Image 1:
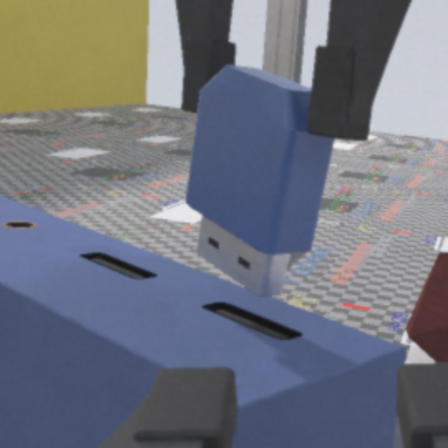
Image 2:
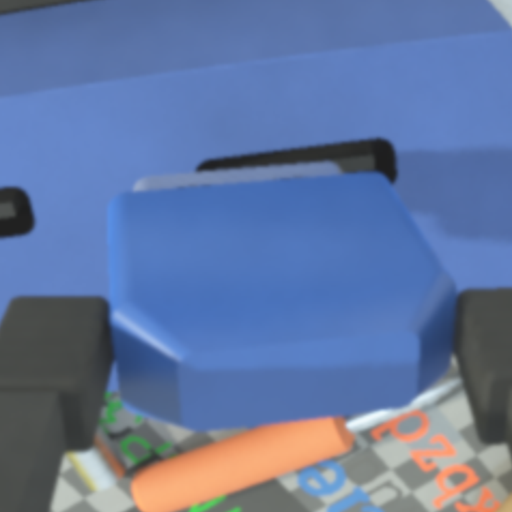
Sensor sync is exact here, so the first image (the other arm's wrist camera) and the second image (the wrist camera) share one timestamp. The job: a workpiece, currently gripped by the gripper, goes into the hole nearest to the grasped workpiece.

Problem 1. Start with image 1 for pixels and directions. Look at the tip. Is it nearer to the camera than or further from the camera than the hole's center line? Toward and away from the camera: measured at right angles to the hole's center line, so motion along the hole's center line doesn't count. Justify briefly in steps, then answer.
Image 1: tip at (237, 272), hole at (250, 319)
Image 2: tip at (239, 194), hole at (296, 174)
Let g be the gap along the axis, d the offset away from image 1's camera, and s the offset to the right in image 1
s ≈ -3.4 mm
In image 1 it looks 9.7 mm out along the axis: 0.94 g + 0.33 d = 9.7
In image 2 it looks 1.7 mm out along the axis: 0.39 g - 0.62 d - 0.68 s = 1.7
Solving: g = 8.2 mm, d = 6.1 mm
Answer: Further
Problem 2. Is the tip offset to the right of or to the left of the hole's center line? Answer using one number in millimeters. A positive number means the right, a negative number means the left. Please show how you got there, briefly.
Tip at (237, 272), hole at (250, 319)
Gap along the axis ≈ 8.1 mm
Pushed straight in, it lands at (235, 309)
Its miss has a component of 16.4 px to the left
Scale that way ≈ 4.81 px/mm
Offset = 16.4 / 4.81 = 3.4 mm
Answer: -3.4
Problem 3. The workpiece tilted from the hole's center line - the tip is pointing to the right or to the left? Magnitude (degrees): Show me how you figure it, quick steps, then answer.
Tip at (237, 272)
30 mm back along its center line: (262, 130)
If it were straight, that would be at (248, 126)
The difference has a component of 14.7 px to the right
At about 5.15 px/mm, that's 14.7 / 5.15 = 2.9 mm
Its back end leans asin(2.9 / 30) = 6° that way, so its tip points to the left
Answer: Left, 6 deg
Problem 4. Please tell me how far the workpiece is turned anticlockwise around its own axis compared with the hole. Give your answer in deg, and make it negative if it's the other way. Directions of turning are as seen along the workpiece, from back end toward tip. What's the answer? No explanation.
-6
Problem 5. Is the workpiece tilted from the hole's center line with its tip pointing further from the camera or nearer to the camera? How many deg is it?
Further, 6 deg
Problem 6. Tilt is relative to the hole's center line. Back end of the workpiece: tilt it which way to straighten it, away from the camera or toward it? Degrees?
Away from the camera, 6°
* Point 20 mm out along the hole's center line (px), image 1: (258, 224)
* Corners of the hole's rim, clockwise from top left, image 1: (197, 306), (222, 300), (307, 334), (282, 342)
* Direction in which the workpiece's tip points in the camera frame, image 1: [-0.20, 0.89, 0.40]
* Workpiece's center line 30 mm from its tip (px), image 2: (281, 322)
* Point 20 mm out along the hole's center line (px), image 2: (303, 247)
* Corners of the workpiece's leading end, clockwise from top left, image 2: (132, 176), (342, 160), (341, 210), (136, 228)
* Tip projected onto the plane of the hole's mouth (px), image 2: (240, 167)
